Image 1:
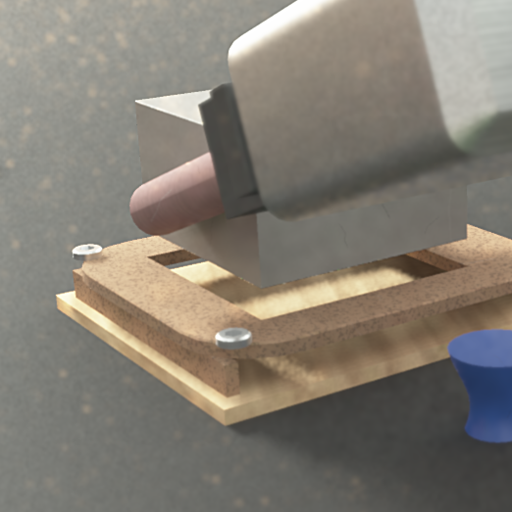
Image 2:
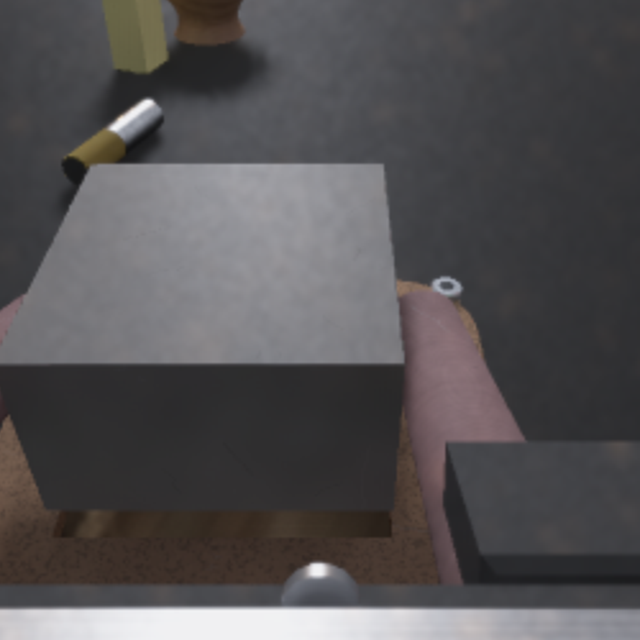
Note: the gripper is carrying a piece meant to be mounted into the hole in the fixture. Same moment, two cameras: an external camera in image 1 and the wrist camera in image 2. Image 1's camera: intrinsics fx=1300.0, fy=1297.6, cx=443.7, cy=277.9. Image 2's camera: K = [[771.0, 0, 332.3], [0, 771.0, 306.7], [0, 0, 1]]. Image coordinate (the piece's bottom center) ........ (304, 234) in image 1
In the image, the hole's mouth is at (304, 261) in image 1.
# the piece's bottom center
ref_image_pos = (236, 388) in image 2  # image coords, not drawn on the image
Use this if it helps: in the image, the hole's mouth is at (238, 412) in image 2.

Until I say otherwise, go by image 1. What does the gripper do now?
It's lined up and straight, so push it straight in.
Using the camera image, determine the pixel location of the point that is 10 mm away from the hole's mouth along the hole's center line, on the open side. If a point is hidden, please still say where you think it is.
(302, 221)
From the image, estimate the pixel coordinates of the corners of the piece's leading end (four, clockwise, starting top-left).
(146, 230), (338, 191), (467, 239), (261, 289)
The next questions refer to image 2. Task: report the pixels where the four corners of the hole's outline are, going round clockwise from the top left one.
(123, 319), (377, 319), (392, 537), (51, 538)
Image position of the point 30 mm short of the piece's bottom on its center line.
(221, 254)
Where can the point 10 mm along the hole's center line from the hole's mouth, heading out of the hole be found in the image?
(233, 374)
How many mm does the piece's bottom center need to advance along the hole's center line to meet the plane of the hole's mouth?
7 mm
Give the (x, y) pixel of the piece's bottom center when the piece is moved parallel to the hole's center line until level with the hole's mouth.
(239, 412)
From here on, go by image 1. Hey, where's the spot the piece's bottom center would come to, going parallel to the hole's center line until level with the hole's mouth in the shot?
(305, 261)
